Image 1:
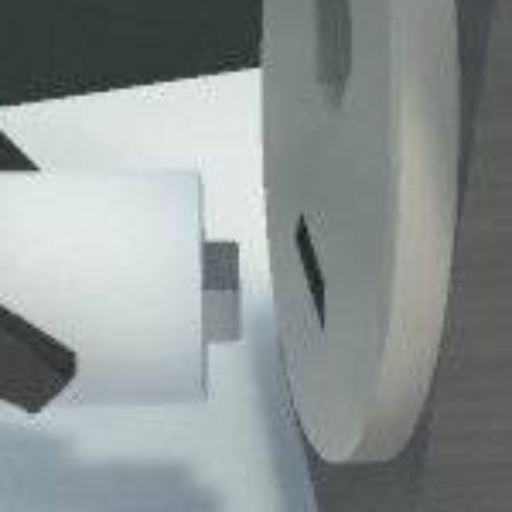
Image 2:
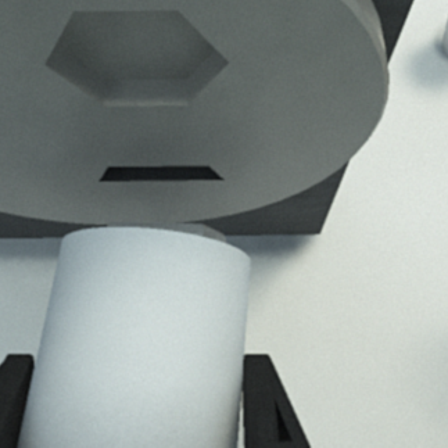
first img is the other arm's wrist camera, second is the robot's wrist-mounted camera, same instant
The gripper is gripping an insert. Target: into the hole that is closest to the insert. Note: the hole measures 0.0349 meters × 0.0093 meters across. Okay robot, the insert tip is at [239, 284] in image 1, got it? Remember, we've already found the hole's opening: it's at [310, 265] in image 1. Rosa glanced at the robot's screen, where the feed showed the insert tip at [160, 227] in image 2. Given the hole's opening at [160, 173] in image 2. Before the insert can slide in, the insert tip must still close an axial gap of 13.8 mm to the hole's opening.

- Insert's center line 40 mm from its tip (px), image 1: [31, 289]
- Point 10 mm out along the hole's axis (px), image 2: [158, 208]
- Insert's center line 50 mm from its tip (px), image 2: [129, 442]
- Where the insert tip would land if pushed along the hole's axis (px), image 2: [162, 179]
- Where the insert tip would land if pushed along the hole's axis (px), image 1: [309, 282]
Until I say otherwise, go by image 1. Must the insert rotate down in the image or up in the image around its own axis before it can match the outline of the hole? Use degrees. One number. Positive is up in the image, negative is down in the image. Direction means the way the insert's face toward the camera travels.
-12
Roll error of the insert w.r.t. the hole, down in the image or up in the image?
Up
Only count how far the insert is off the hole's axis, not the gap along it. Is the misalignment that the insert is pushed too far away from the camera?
Yes
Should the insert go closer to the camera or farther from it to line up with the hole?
Closer
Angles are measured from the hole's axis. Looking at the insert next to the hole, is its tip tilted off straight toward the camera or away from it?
Its tip is tilted off toward the camera.
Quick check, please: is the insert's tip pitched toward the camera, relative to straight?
Yes
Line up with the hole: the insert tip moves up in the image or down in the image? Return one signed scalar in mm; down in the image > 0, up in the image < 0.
-3.3
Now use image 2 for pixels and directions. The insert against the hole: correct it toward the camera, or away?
toward the camera
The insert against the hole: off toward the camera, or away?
away
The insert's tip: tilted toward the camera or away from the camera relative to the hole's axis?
Toward
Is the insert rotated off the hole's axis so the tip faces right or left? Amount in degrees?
Right, 6°
